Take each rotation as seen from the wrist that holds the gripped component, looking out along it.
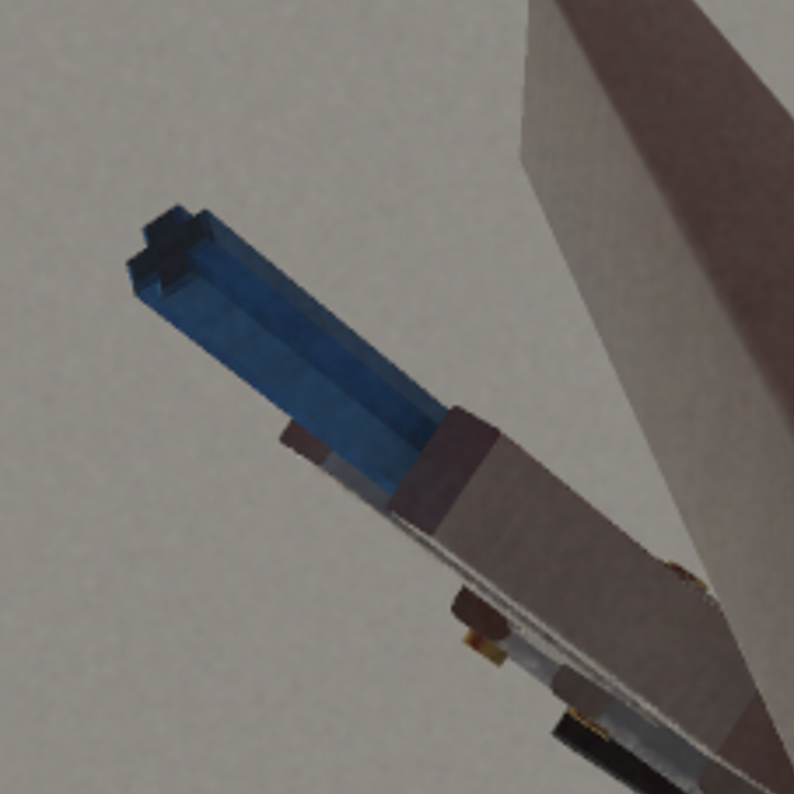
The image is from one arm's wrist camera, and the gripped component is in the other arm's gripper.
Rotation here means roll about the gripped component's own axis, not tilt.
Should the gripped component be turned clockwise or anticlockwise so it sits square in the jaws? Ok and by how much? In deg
clockwise, 31.3°
